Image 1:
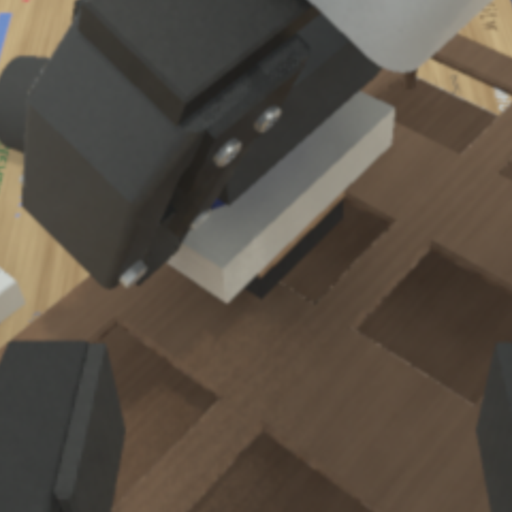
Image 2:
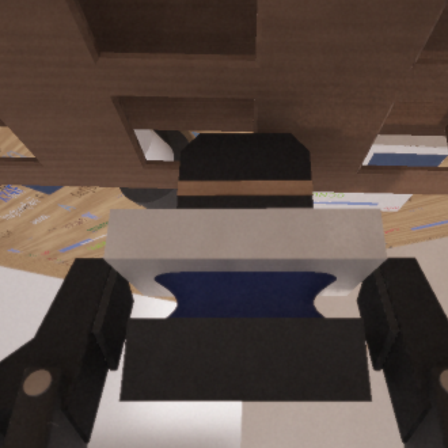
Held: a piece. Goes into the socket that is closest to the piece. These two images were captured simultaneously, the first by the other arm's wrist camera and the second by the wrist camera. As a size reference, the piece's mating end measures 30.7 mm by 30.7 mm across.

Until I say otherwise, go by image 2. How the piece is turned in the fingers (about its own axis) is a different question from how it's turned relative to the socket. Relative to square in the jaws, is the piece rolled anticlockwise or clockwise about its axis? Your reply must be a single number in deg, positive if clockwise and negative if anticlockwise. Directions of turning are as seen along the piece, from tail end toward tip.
0
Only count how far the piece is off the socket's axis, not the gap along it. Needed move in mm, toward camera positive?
2.2 mm
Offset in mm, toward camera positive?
-2.2 mm
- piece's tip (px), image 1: (255, 247)
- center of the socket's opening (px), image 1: (303, 228)
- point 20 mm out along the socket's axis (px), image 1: (303, 172)
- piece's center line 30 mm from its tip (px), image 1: (248, 161)
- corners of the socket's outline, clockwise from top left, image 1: (212, 235), (293, 165), (392, 221), (314, 300)
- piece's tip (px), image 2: (245, 156)
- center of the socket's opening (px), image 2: (192, 138)
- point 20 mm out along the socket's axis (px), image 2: (186, 205)
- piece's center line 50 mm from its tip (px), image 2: (245, 343)
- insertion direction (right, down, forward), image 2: [0.03, -0.92, 0.38]
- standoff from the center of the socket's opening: 3.2 mm
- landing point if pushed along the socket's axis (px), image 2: (245, 146)
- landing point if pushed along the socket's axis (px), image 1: (256, 255)
